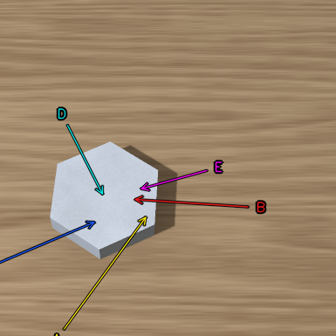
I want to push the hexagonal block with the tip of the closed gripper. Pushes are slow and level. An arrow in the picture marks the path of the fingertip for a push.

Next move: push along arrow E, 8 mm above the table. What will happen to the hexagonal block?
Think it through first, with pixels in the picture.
The push goes from [206, 170] to [141, 188].
In the picture, it goes mostly left.
The center of mass is at [105, 199].
The push's line passes through the center of mass.
Pushing left, through the center of mass, slides it with almost no turn.
Answer: It slides along with almost no turn.
